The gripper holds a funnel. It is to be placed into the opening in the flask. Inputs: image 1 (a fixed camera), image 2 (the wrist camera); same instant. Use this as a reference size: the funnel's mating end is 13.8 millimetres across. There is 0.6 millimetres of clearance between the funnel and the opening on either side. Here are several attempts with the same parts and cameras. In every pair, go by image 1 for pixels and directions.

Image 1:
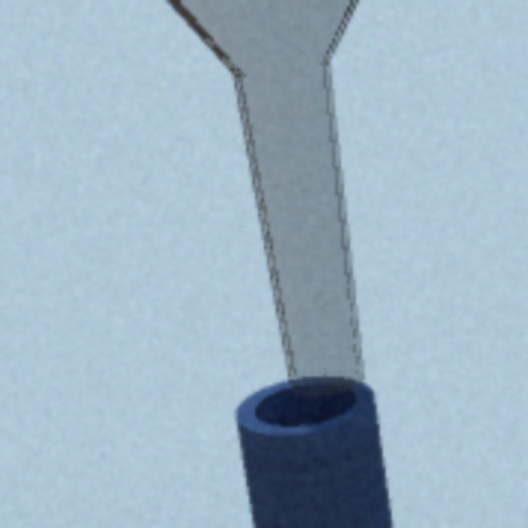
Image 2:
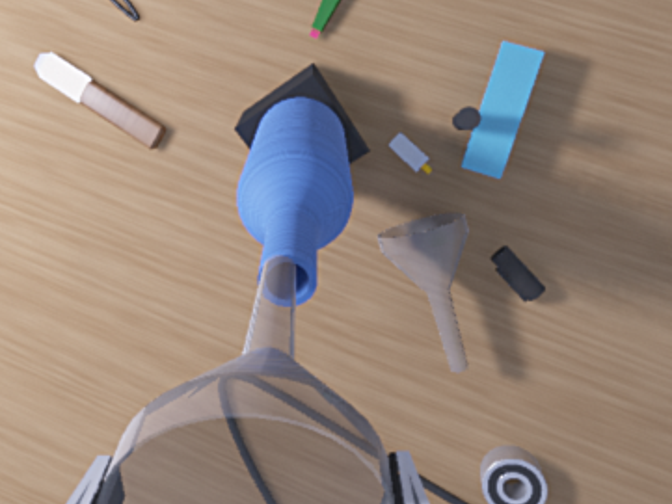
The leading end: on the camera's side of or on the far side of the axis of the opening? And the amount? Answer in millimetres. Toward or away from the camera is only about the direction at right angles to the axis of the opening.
5 mm to the far side

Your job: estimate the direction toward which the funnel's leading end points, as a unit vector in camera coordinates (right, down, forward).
[0.07, 0.91, 0.40]

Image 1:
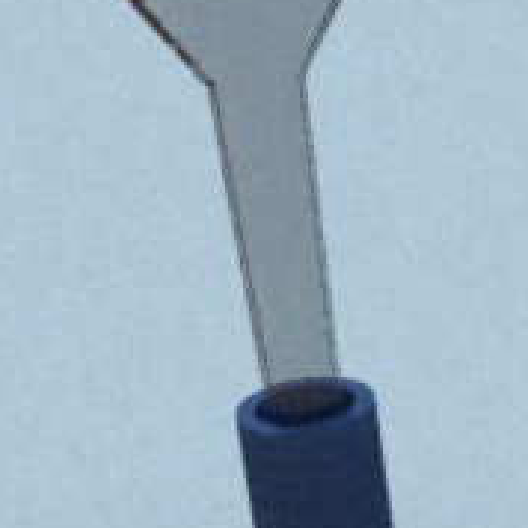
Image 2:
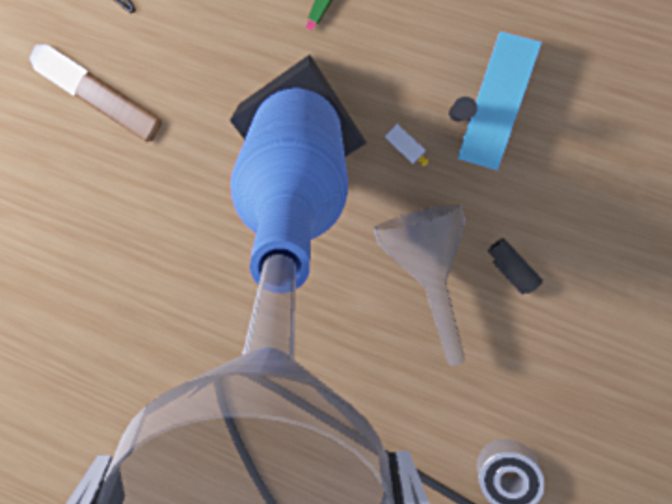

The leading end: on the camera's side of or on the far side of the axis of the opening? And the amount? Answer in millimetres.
0 mm

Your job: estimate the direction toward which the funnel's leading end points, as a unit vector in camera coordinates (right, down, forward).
[0.07, 0.91, 0.40]

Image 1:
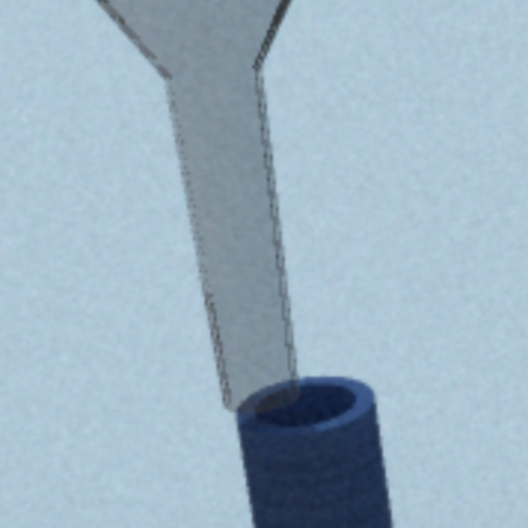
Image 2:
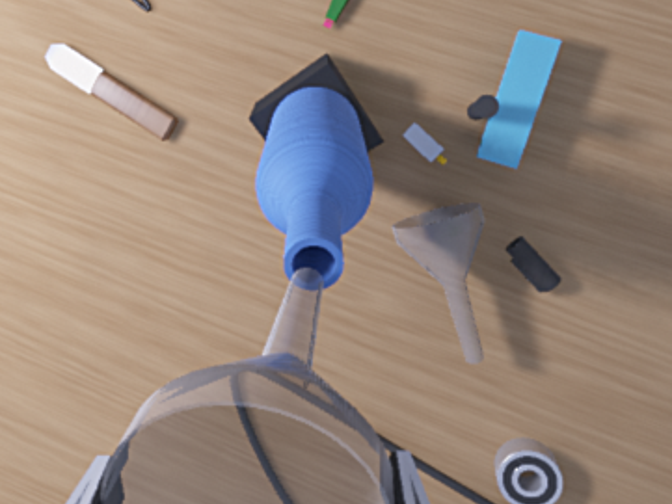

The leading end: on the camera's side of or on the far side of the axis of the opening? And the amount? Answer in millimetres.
1 mm to the camera's side

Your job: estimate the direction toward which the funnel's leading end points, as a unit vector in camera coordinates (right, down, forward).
[0.09, 0.95, 0.28]

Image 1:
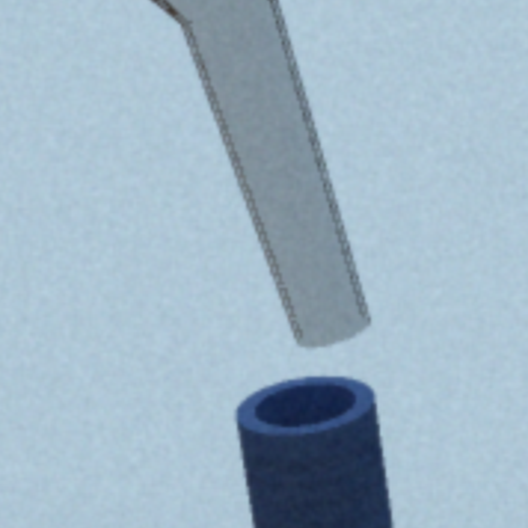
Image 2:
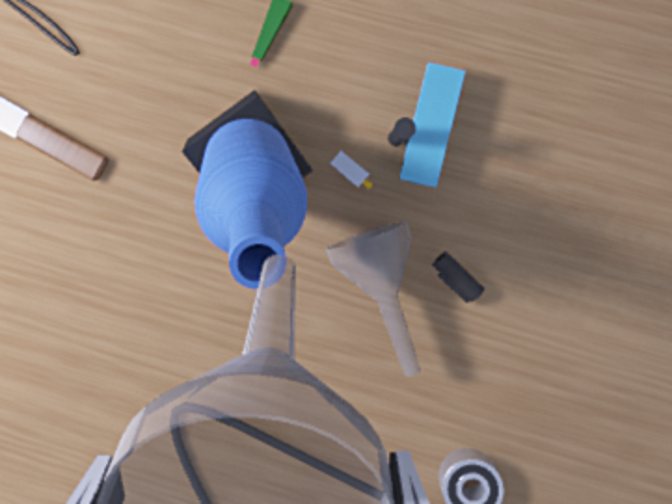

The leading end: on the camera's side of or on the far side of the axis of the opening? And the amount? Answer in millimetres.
5 mm to the camera's side

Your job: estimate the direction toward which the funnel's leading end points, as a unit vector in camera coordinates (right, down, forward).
[0.24, 0.91, 0.35]

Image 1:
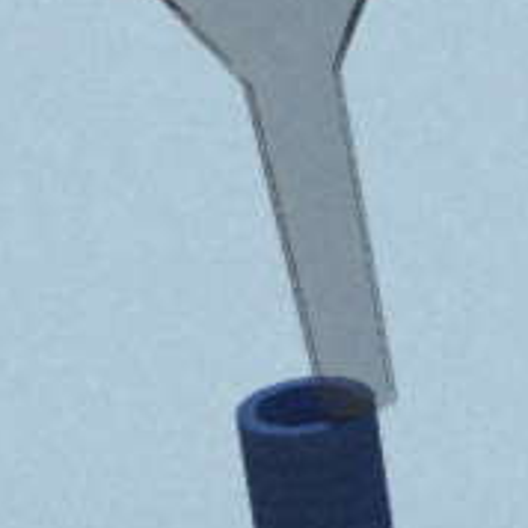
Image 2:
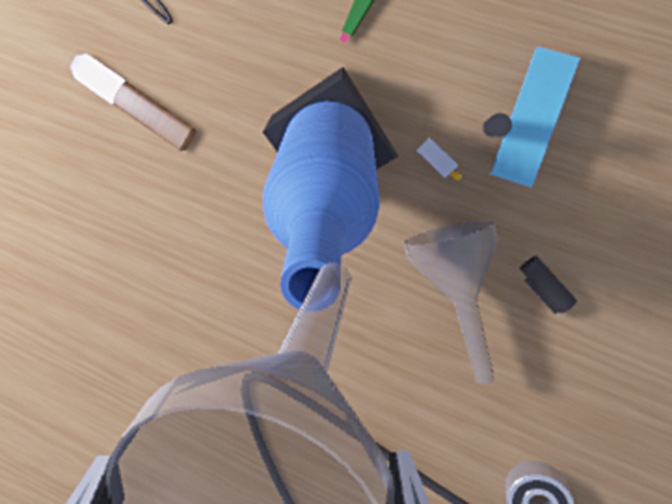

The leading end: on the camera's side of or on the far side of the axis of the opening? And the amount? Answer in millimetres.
5 mm to the camera's side

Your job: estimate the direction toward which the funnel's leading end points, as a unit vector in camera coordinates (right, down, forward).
[0.16, 0.95, 0.27]
